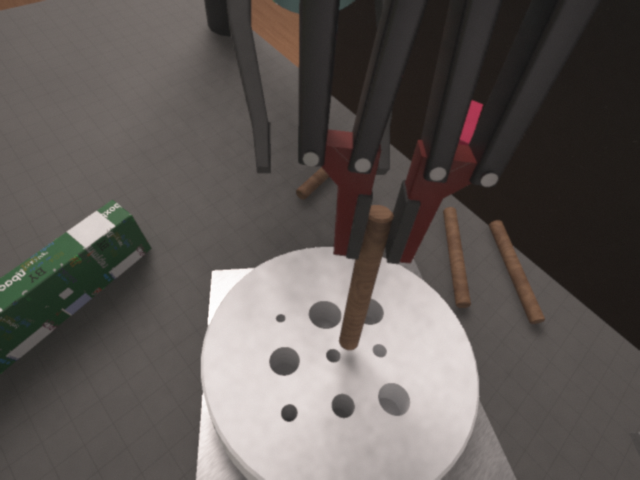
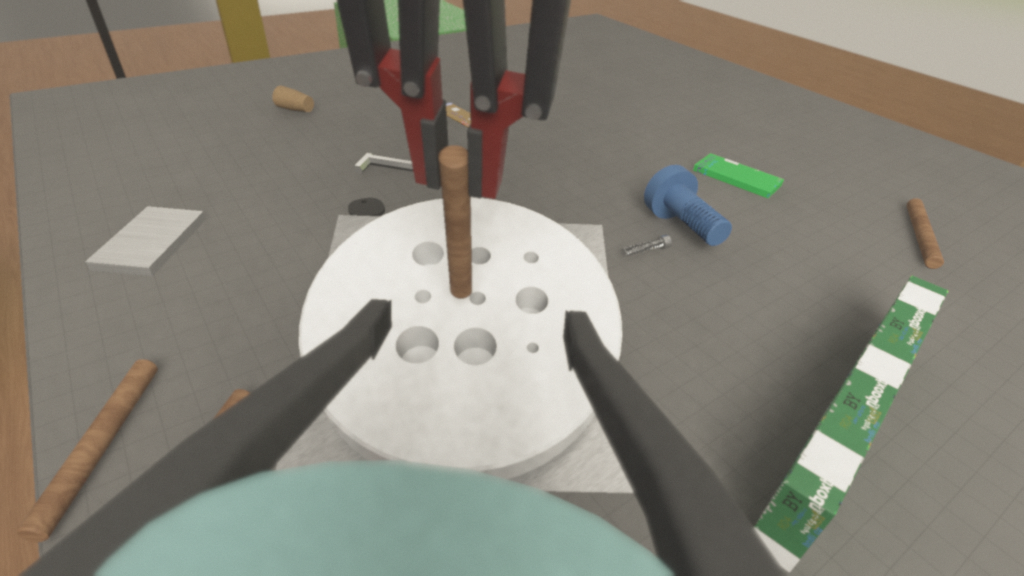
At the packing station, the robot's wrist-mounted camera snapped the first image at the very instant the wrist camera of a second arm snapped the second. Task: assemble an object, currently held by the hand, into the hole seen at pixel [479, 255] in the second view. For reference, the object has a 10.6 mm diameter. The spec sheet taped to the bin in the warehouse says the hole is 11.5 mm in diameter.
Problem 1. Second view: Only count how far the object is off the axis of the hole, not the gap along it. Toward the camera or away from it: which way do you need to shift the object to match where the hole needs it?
Away

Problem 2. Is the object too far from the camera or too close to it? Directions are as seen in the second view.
Too close to the camera, by 27.5 mm.

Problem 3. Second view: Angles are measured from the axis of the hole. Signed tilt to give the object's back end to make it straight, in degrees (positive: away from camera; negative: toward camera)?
+2.9°

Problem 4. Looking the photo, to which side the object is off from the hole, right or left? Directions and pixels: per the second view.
Left

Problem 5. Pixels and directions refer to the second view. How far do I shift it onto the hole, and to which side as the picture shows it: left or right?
9.2 mm to the right

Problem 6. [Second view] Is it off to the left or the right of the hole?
left
